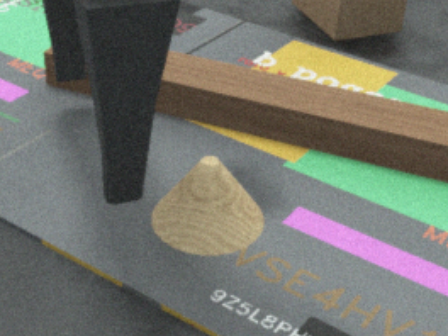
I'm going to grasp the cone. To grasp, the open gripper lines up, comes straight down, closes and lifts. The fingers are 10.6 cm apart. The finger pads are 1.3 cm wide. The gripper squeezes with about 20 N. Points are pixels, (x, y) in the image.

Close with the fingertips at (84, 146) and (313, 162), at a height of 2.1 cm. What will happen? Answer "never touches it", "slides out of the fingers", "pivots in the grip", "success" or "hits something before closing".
never touches it
